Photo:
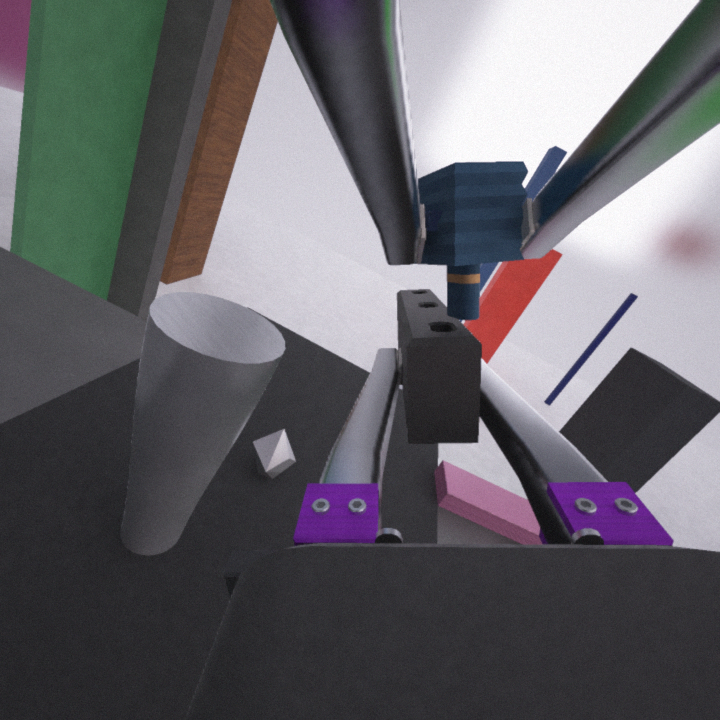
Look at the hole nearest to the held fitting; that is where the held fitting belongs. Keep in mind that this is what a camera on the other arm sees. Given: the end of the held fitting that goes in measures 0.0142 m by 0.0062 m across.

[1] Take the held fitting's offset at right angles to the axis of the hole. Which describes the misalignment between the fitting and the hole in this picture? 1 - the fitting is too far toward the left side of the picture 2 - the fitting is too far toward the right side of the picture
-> 2
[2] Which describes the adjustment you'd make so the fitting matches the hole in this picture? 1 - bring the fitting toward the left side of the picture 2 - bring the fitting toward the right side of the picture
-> 1
